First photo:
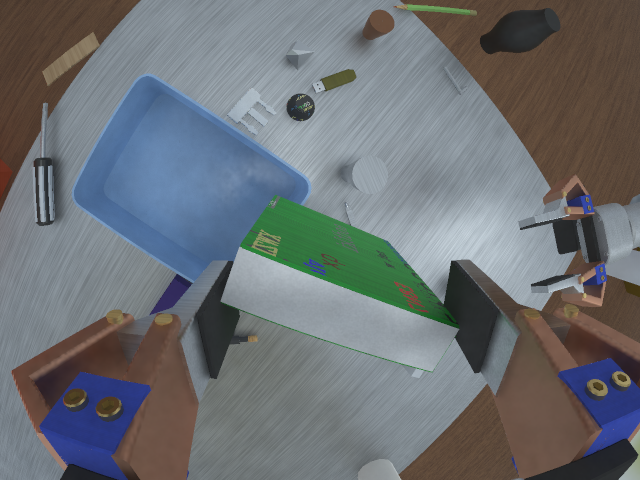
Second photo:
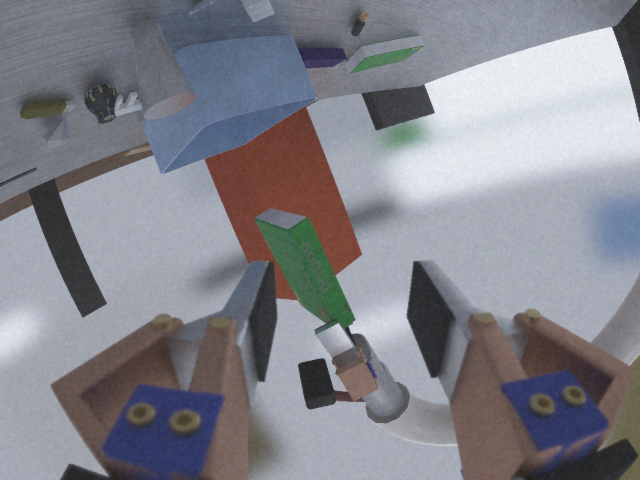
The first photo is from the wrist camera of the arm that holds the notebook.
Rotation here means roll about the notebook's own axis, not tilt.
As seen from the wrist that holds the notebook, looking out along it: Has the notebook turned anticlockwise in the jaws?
No
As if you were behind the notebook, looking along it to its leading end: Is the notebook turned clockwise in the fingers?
Yes
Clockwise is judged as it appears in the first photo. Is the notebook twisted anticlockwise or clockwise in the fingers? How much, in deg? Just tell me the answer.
23° clockwise
